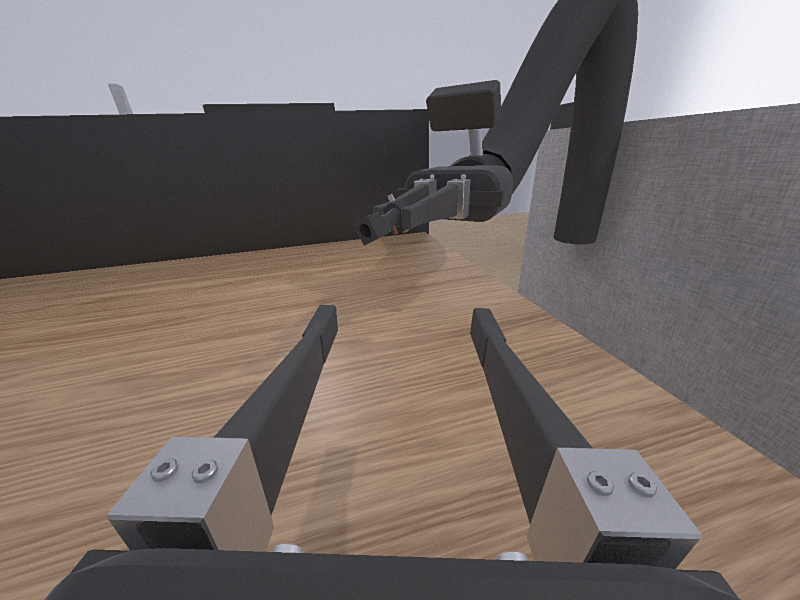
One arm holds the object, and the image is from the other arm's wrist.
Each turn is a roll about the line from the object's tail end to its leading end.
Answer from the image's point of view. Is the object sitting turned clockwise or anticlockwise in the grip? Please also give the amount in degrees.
26 deg anticlockwise

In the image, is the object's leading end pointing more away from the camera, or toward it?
Toward

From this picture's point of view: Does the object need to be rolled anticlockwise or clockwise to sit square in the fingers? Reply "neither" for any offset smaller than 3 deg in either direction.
Clockwise
